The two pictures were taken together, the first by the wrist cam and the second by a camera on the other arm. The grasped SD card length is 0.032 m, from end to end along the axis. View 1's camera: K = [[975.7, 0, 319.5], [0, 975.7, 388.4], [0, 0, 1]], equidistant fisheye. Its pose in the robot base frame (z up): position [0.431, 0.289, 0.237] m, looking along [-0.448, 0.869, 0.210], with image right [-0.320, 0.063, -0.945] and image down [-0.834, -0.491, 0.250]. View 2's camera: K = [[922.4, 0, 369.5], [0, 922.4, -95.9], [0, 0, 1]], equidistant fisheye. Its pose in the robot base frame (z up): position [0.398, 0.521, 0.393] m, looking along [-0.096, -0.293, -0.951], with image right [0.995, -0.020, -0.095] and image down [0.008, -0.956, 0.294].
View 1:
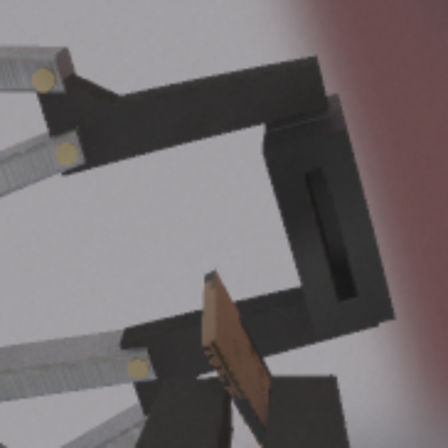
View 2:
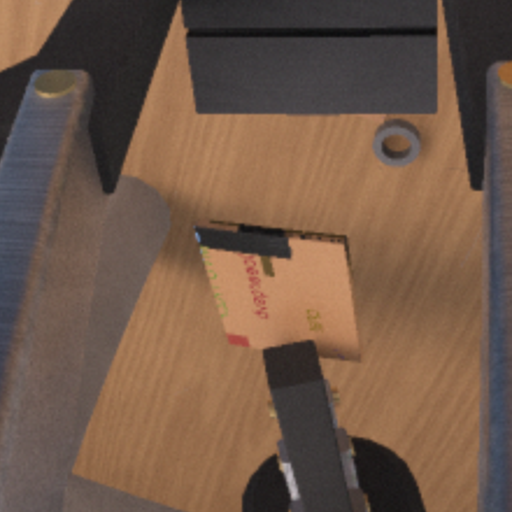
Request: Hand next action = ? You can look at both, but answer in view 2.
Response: Swing the grasped SD card's tail end 3 deg left and 4 deg toward the camera, pivoting on its leading end. Turn it 10 deg clockwise, as seen from its tail end. Move the grasped SD card 9.9 mm right and 16.6 mm away from the camera. Then push it straight in.
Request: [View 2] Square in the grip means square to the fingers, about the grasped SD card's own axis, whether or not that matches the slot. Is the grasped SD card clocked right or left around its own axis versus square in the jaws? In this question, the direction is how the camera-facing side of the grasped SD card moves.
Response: left
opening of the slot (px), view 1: (331,237)
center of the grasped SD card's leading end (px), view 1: (242,332)
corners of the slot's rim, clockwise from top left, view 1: (303,173), (322,169), (357,298), (339,302)
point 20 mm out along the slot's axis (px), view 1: (335,278)
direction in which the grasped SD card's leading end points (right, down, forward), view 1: [-0.10, -0.41, 0.91]
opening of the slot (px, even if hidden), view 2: (318,87)
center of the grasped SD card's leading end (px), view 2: (268,231)
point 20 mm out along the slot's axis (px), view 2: (325,183)
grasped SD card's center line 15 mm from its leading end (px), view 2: (282,291)
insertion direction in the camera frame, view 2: [-0.03, -0.92, -0.38]
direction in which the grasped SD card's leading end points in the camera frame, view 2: [-0.07, -0.89, -0.46]
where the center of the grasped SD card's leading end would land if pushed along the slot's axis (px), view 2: (259,155)
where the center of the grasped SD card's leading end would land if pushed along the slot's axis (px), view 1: (246,298)
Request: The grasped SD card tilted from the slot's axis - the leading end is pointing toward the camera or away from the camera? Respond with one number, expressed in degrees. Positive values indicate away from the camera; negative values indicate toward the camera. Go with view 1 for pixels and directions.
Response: 4
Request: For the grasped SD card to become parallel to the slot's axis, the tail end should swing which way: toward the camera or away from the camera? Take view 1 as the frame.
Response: away
